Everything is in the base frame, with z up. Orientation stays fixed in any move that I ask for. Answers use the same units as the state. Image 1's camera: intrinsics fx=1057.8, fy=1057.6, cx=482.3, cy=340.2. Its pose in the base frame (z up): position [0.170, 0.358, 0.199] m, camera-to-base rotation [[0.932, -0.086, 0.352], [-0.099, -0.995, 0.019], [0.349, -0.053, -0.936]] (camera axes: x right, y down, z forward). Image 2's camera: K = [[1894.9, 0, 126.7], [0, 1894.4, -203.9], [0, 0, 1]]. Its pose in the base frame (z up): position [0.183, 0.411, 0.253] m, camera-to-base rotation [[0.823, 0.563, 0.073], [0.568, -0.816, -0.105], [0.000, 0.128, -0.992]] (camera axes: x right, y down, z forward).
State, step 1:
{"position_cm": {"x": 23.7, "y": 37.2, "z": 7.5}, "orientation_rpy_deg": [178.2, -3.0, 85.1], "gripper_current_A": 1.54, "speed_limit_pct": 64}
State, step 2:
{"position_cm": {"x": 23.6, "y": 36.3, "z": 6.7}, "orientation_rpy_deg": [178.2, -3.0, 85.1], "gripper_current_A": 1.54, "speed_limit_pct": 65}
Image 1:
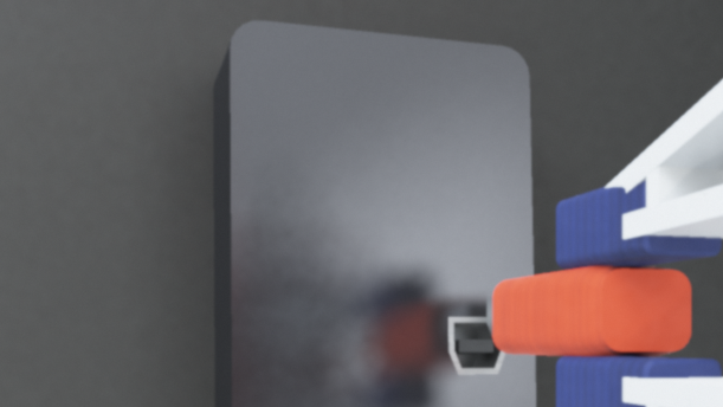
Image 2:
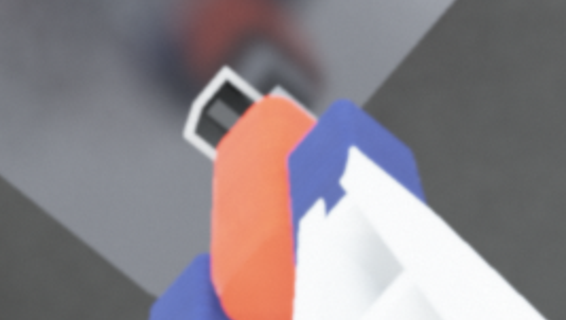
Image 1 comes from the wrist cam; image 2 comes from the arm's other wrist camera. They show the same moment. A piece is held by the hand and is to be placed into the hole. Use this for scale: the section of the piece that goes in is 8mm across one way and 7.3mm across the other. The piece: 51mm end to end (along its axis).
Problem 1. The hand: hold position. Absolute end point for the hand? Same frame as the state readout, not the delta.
{"x": 23.6, "y": 36.3, "z": 6.7}
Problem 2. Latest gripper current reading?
1.54 A
